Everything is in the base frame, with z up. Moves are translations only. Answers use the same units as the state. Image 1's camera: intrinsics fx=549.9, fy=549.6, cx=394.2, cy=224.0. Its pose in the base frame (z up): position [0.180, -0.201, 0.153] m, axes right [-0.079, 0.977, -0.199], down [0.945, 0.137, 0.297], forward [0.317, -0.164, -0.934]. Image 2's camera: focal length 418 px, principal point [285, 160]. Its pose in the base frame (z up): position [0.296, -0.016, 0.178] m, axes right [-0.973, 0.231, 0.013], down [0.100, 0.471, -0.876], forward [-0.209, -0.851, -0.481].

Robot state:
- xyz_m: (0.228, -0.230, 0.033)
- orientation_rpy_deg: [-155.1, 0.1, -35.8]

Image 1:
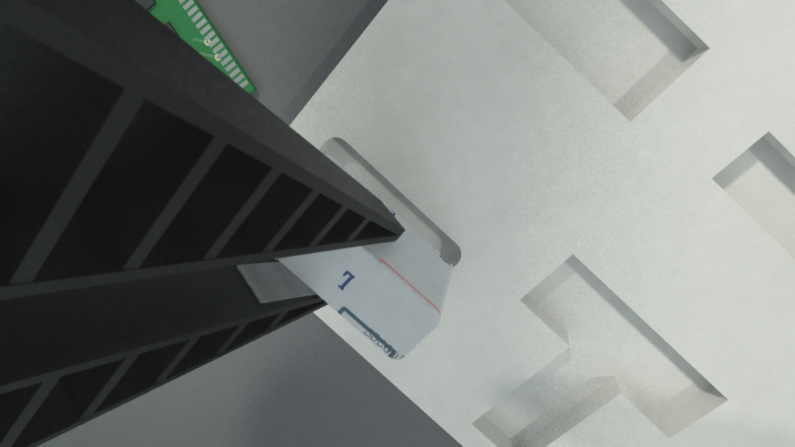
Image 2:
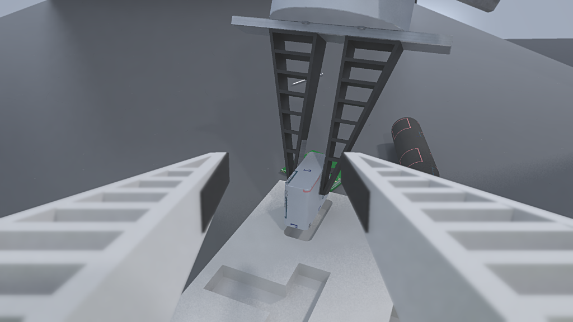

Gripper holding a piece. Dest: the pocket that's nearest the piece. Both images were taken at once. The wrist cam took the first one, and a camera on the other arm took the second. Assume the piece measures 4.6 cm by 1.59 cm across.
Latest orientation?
[-155.1, 0.1, -35.8]
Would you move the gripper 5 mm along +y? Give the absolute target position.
(0.228, -0.225, 0.033)
